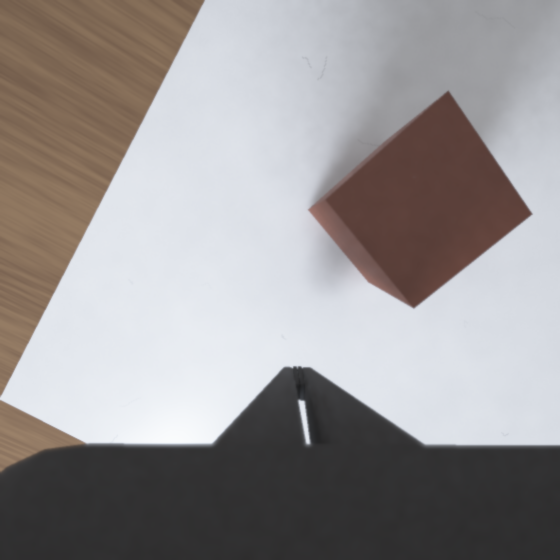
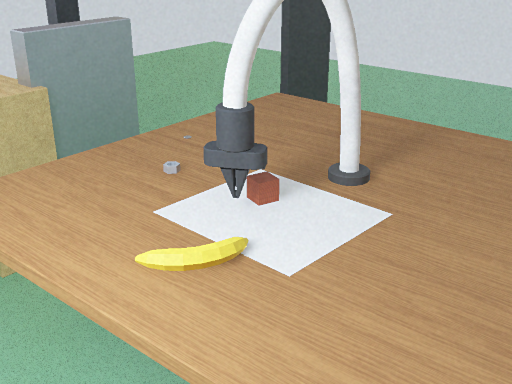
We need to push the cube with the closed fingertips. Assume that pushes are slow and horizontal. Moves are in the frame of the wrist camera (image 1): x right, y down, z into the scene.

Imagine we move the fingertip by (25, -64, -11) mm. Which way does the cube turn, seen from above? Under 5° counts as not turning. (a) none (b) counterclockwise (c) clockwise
c
